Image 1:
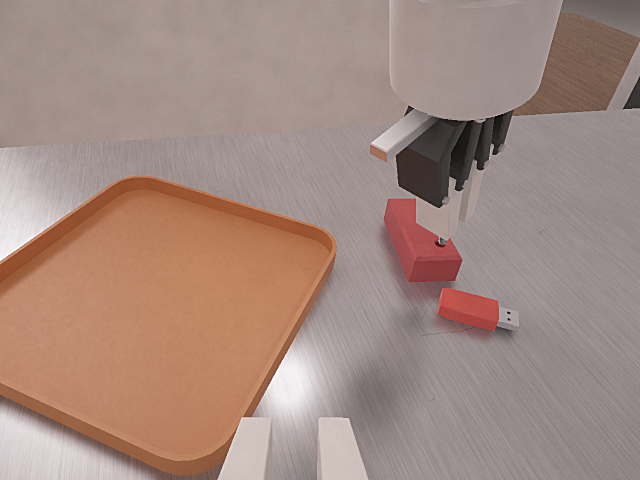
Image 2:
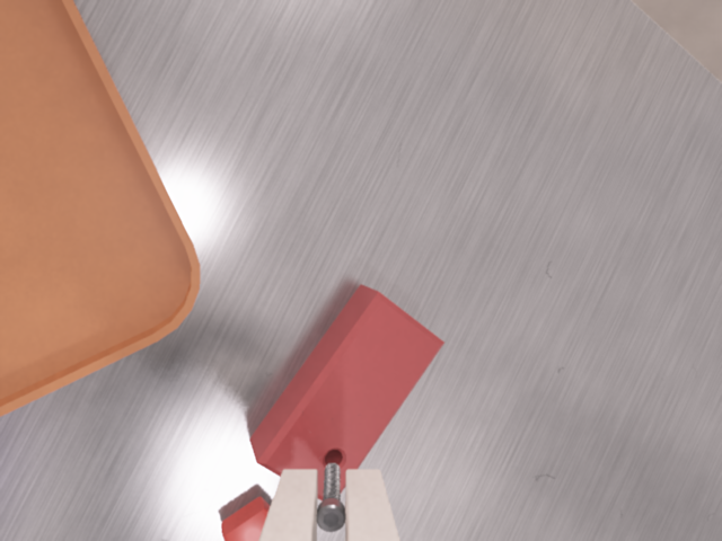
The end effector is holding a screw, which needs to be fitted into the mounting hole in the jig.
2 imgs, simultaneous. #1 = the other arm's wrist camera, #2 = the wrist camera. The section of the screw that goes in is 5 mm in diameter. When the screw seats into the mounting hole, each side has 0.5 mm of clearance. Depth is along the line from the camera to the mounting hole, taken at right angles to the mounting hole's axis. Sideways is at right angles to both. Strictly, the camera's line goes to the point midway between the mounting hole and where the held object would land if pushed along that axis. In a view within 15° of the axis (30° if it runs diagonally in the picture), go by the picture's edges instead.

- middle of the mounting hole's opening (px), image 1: (440, 243)
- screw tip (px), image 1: (442, 241)
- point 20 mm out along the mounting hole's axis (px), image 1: (448, 217)
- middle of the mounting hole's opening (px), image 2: (334, 459)
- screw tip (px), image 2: (332, 470)
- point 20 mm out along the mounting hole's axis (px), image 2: (354, 491)
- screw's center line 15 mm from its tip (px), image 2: (331, 495)
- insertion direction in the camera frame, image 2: [-0.31, -0.11, 0.94]
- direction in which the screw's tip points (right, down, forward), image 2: [-0.03, -0.11, 0.99]
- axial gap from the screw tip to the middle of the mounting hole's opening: 3.1 mm
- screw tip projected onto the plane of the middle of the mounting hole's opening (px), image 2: (329, 465)
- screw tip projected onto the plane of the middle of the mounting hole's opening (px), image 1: (441, 245)

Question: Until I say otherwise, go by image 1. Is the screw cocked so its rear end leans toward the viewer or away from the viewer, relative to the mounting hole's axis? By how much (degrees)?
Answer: Hard to tell from this view: somewhere between 43° toward and 11° toward. I'd look again from closer, or from another side.

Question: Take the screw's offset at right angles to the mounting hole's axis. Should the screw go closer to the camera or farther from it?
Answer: Farther

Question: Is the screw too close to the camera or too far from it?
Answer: Too close

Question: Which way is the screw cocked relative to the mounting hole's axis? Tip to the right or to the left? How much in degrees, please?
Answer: Hard to tell from this view: somewhere between 20° left and 12° right. A closer look or another angle would help.

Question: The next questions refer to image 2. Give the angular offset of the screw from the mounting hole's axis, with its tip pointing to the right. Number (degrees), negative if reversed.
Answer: 15

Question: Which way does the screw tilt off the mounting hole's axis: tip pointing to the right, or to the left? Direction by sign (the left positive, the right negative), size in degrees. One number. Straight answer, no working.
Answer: -15

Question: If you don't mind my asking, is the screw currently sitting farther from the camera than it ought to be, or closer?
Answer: farther

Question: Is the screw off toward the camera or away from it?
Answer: away
